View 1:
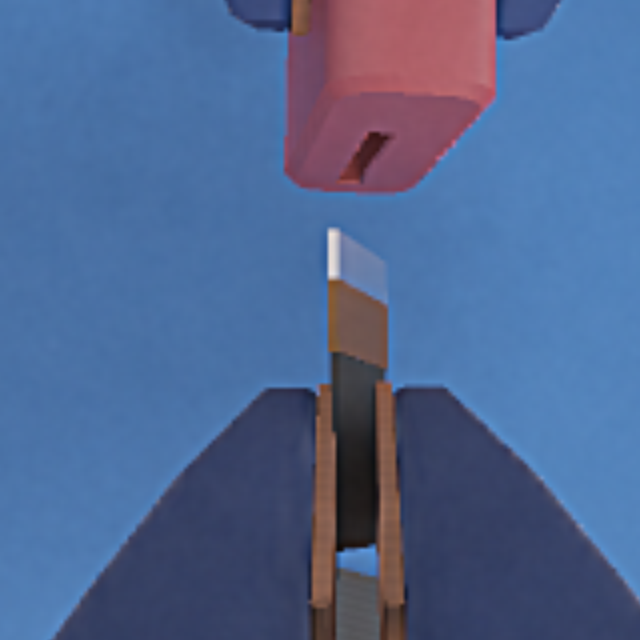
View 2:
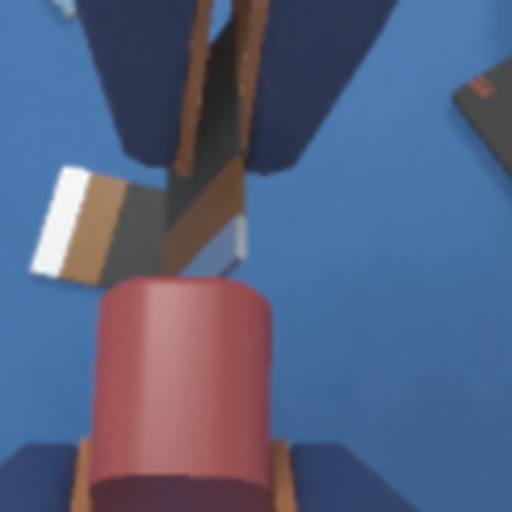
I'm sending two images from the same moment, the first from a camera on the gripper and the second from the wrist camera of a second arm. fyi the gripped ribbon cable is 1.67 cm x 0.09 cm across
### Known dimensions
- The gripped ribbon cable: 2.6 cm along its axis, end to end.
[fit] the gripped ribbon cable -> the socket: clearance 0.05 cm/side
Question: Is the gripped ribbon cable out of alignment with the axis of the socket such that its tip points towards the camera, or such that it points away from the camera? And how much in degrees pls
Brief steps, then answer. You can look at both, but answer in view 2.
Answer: Tip at (202, 295)
20 mm back along its center line: (201, 108)
If it were straight, that would be at (207, 107)
The difference has a component of 0.2 px away from the camera
At about 5.6 px/mm, that's 0.2 / 5.6 = 0.0 mm
Its rear end leans asin(0.0 / 20) = 0° that way
=> 0°
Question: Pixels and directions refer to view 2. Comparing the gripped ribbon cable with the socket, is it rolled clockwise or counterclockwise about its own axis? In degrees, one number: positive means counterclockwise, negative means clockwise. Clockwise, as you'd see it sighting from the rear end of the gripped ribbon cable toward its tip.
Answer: 24
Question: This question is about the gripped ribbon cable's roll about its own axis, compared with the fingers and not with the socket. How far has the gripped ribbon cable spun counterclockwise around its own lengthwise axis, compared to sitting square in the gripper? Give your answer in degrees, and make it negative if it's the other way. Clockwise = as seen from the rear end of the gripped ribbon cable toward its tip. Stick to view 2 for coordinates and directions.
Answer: 15
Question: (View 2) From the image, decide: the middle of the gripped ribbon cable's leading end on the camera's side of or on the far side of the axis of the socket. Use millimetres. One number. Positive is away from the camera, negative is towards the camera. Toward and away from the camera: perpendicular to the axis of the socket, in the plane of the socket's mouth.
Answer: 0.0
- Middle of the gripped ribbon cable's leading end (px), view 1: (359, 247)
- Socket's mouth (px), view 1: (363, 160)
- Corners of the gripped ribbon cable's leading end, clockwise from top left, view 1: (327, 230), (338, 229), (386, 262), (377, 263)
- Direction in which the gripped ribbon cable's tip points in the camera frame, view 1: [-0.01, -0.99, 0.17]
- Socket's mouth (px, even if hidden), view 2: (197, 375)
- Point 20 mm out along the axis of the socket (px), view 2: (202, 178)
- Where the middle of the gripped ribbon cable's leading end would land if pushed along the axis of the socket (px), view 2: (200, 375)
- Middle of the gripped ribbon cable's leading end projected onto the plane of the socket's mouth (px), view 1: (360, 160)
